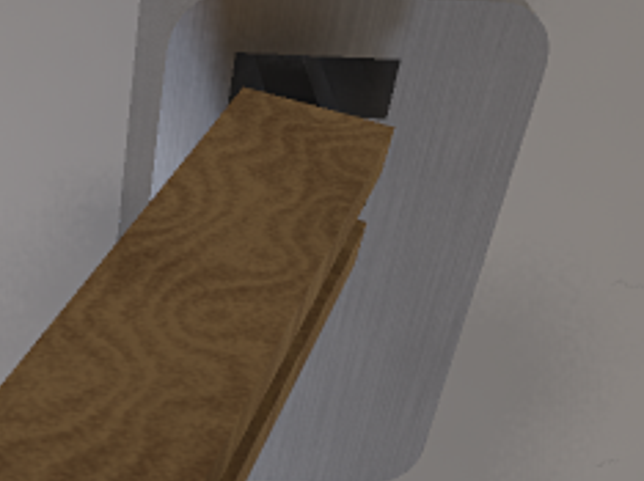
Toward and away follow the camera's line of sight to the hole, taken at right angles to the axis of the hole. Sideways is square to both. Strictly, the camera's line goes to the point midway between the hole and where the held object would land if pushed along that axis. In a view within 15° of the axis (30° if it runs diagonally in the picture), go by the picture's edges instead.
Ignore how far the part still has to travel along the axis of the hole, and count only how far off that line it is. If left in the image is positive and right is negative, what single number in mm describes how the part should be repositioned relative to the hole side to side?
-1.6 mm
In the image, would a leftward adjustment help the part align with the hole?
No
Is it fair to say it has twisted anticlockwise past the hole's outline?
No
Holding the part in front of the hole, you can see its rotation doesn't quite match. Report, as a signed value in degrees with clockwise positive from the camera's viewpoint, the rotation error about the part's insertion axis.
+2 degrees
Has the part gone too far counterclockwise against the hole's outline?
No
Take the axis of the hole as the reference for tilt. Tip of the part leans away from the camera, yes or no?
Yes
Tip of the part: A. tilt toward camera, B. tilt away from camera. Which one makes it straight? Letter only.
A
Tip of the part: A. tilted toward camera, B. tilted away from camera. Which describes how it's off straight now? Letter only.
B
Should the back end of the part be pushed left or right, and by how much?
Right, 21°
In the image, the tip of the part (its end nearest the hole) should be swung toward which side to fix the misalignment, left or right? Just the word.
left
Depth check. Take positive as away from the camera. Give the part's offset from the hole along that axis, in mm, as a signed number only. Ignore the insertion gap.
-0.8
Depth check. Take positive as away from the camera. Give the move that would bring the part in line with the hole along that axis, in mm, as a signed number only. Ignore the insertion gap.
+0.8
